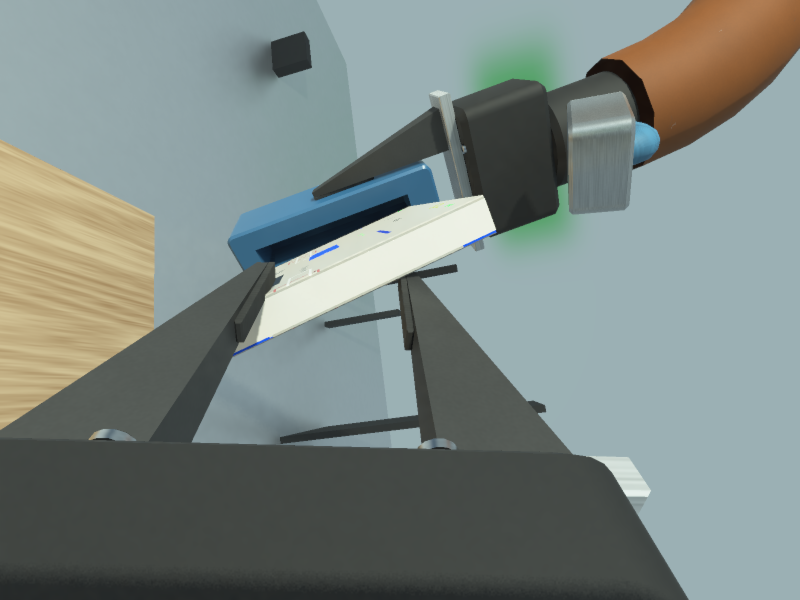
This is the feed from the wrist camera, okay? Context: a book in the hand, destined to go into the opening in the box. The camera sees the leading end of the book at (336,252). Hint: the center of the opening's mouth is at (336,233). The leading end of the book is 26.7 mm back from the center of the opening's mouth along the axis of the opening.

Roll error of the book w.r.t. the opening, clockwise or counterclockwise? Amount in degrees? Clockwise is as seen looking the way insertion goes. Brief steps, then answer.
Across its leading end, its midline runs from (255,289) to (413,217)
Matched to the opening, that would run from (254,286) to (415,220)
So it's rolled about 2° counterclockwise
So: Counterclockwise, 2 deg
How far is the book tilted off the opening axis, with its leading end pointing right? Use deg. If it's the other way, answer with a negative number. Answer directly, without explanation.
-3
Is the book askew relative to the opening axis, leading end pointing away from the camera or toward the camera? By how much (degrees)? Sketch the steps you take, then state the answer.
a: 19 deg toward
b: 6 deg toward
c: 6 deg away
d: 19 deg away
Leading end at (336,252)
50 mm back along its center line: (344,262)
If it were straight, that would be at (341,302)
The difference has a component of 37.1 px toward the camera
At about 2.34 px/mm, that's 37.1 / 2.34 = 15.9 mm
Its tail end leans asin(15.9 / 50) = 19° that way, so its leading end points away from the camera
So: d
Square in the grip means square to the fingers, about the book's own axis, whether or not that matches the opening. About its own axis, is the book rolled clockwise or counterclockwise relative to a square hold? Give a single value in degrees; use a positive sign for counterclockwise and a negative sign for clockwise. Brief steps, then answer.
Across its leading end, its midline runs from (255,289) to (413,217)
Square in the fingers, that would run from (245,247) to (420,257)
So it's rolled about 28° counterclockwise
So: 28
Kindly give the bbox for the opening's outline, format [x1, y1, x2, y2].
[255, 194, 414, 272]
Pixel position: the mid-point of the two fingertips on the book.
(337,274)
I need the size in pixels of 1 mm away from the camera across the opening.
1.7
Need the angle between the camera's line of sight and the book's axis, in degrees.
5 deg
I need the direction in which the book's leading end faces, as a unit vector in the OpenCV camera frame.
[-0.20, -0.18, 0.96]
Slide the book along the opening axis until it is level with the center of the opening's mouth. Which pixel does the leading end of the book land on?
(334,233)
